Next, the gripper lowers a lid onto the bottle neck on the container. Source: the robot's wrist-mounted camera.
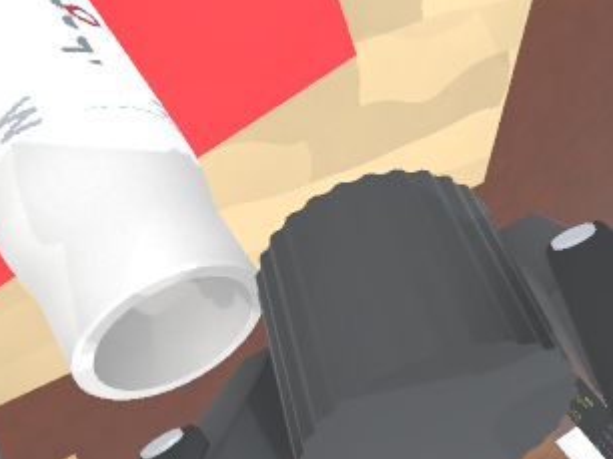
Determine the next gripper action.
Tilt the lid's back end 15.3 degrees to the right and 11.2 degrees away from the viewer, pivoting on its leading end. Move the lid 31 mm to the left. Then guide it straight on.
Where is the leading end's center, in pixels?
(377, 263)
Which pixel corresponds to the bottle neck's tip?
(177, 335)
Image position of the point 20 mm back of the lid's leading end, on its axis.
(417, 369)
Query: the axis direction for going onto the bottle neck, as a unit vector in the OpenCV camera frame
[-0.57, -0.67, 0.48]
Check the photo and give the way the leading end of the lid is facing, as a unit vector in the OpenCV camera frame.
[-0.29, -0.69, 0.66]
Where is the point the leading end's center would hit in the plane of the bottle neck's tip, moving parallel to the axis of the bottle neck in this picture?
(344, 222)
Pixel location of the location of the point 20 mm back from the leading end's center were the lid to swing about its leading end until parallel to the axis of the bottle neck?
(455, 362)
